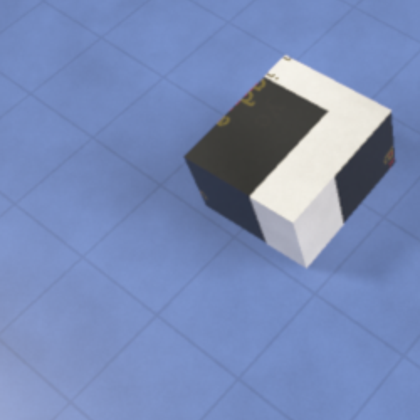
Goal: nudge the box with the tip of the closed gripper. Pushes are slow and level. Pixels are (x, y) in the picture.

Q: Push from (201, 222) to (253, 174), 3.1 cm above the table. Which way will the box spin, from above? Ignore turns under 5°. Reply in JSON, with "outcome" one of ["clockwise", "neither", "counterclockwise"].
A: {"outcome": "neither"}
